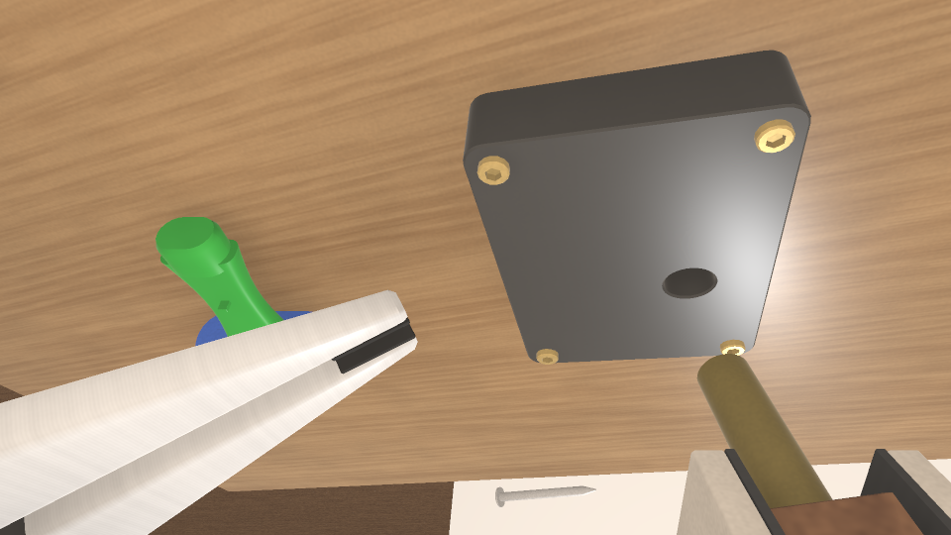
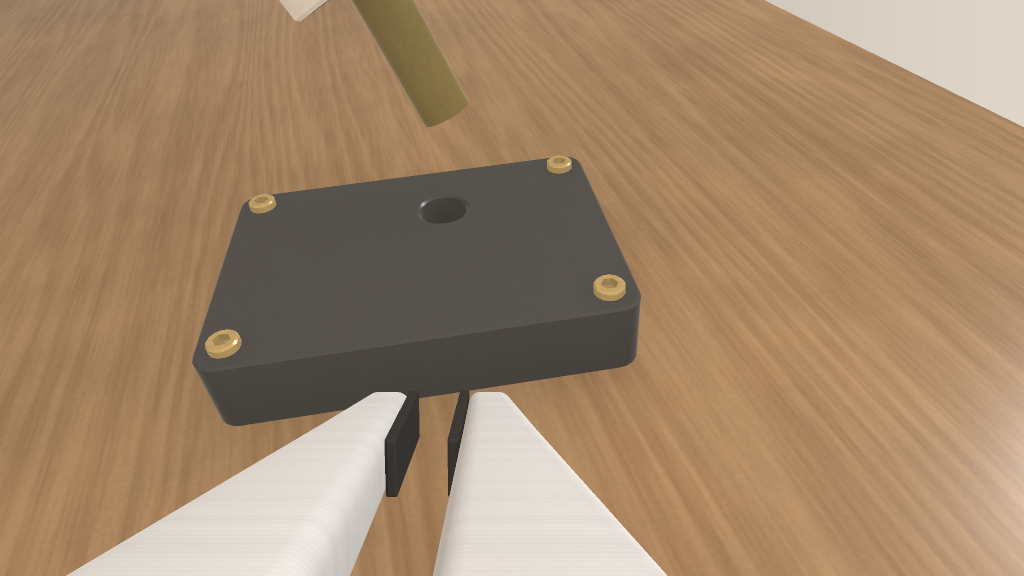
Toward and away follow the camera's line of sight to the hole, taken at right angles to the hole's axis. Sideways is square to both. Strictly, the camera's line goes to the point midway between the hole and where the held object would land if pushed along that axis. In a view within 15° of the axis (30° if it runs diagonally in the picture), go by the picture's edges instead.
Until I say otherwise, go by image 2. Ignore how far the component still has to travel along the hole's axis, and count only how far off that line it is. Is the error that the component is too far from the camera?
Yes

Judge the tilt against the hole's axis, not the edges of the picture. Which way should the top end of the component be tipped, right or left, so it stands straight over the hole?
It should be tipped right.

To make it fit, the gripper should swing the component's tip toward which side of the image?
Left

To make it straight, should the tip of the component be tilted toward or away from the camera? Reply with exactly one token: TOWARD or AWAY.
AWAY

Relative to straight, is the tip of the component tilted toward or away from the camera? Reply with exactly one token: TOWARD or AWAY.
TOWARD

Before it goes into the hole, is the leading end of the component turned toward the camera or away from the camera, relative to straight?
toward

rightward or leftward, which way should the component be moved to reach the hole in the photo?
leftward
